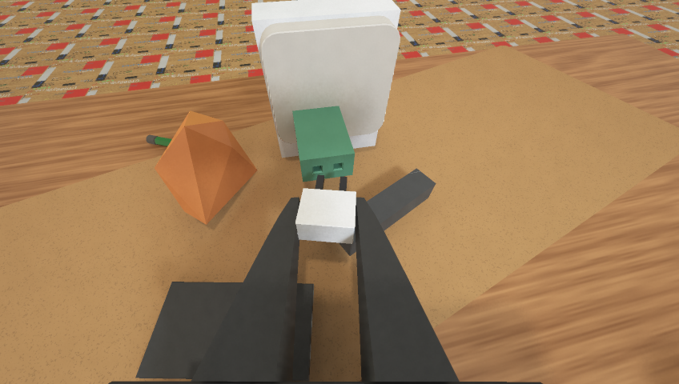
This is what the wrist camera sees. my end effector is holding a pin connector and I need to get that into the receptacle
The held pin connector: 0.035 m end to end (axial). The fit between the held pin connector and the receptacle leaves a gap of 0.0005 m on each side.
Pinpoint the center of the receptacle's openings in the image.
(327, 168)
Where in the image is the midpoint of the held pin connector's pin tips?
(332, 178)
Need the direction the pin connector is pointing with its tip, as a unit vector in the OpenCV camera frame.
[0.10, -0.73, 0.68]
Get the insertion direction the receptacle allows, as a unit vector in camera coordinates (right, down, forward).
[-0.18, -0.78, 0.59]
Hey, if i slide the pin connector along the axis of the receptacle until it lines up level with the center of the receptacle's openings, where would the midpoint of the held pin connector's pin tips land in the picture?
(328, 161)
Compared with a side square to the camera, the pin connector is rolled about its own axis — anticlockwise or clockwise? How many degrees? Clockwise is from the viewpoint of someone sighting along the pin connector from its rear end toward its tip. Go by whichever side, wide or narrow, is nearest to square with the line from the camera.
anticlockwise, 5 deg
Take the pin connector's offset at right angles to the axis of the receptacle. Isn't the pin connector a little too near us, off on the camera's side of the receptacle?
Yes
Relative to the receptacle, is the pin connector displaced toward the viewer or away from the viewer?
Toward the viewer
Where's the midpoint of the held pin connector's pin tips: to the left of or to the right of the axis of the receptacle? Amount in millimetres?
right, 1.1 mm
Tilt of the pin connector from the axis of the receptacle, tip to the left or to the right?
right
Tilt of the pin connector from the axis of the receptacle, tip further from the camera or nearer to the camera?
further
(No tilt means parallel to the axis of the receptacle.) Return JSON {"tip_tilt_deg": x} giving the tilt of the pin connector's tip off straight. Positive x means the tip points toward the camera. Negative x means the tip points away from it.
{"tip_tilt_deg": -8}
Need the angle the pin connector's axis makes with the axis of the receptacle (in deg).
17 deg
